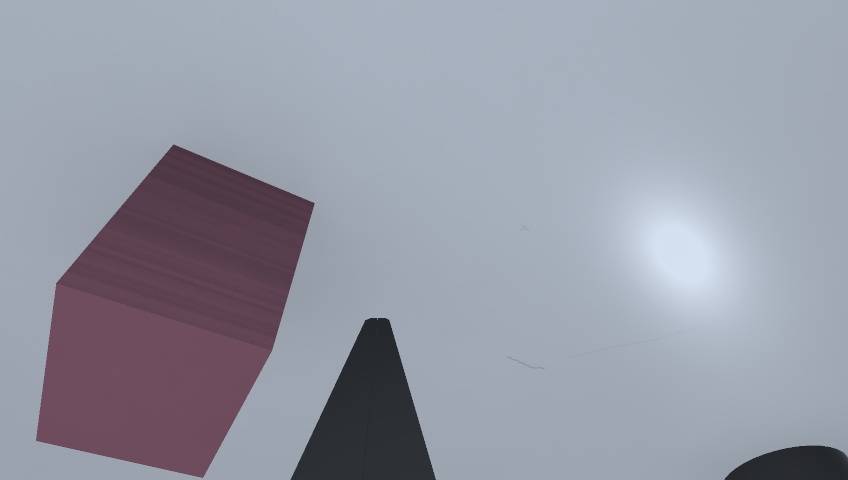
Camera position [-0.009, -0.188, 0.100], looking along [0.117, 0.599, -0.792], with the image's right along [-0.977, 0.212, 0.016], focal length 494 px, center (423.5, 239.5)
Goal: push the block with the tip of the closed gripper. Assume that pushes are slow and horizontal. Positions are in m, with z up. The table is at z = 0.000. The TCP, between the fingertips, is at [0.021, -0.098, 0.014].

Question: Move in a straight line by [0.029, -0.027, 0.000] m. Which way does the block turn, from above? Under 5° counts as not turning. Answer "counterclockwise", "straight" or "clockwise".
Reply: counterclockwise

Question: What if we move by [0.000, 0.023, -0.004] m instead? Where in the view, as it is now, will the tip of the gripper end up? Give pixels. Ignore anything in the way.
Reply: [400, 370]

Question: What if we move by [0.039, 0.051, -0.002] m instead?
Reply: [306, 447]
